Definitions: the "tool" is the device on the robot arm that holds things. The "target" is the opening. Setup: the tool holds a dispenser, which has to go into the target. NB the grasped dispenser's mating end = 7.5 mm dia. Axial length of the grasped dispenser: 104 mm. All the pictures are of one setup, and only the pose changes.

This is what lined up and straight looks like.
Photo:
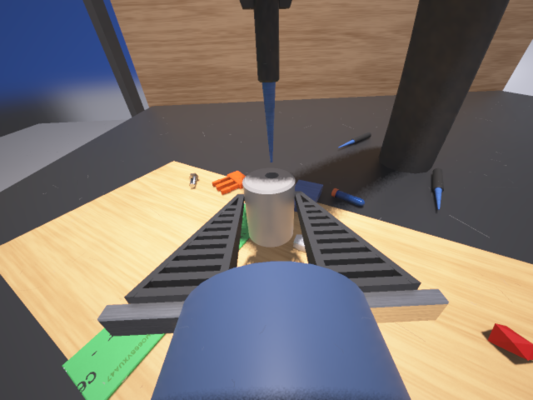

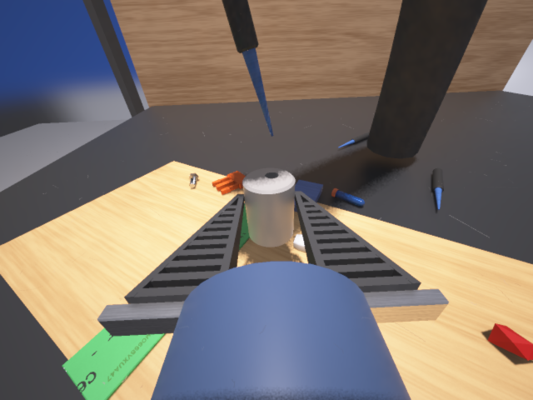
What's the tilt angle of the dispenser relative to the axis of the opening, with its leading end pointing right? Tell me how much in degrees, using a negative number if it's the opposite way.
14

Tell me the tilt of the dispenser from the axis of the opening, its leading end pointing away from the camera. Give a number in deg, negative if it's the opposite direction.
1
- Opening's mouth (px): (271, 175)
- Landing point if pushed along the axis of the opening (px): (273, 171)
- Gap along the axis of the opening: 25 mm

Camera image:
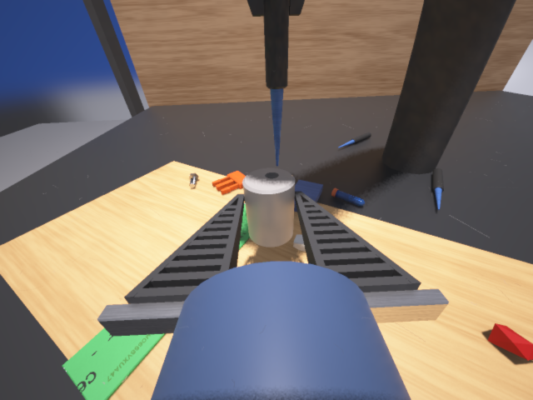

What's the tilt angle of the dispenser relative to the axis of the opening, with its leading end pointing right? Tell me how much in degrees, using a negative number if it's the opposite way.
0

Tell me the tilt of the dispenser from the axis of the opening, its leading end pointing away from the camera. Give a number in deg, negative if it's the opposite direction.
2
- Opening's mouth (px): (271, 175)
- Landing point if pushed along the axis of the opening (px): (277, 174)
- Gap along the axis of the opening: 7 mm

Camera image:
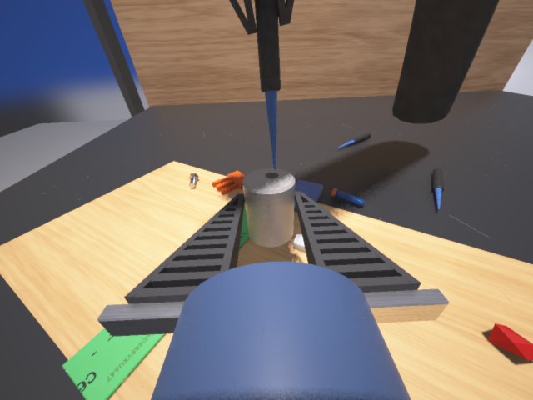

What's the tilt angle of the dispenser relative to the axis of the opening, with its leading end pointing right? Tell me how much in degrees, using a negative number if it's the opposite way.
2

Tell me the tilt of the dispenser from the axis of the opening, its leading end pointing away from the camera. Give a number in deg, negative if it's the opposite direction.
-12
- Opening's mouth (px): (271, 175)
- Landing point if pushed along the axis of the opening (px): (275, 176)
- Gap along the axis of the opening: 5 mm

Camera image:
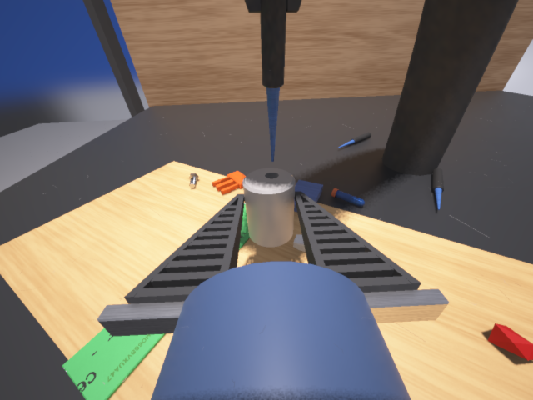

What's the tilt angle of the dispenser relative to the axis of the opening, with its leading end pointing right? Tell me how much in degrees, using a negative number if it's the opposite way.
-2

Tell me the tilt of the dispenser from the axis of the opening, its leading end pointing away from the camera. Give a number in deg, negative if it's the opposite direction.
9
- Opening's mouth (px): (271, 175)
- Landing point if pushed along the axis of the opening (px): (273, 172)
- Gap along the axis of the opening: 8 mm

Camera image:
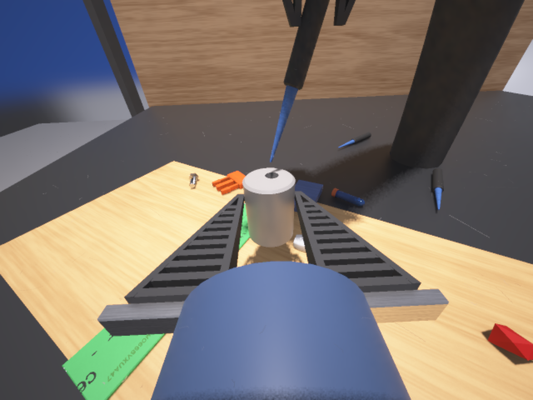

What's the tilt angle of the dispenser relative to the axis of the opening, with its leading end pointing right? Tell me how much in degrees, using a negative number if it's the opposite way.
-18

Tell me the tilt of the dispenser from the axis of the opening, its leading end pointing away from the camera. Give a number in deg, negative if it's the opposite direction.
-7
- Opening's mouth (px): (271, 175)
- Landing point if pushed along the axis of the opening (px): (271, 173)
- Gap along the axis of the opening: 9 mm

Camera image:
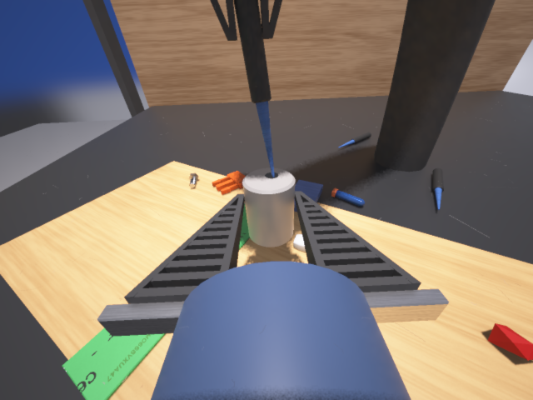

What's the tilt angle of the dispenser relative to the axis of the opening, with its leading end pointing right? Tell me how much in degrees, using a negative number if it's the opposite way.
7

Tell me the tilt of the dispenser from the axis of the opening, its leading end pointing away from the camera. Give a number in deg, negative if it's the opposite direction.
-7
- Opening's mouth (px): (271, 175)
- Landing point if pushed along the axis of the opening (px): (273, 177)
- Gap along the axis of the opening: 0 mm
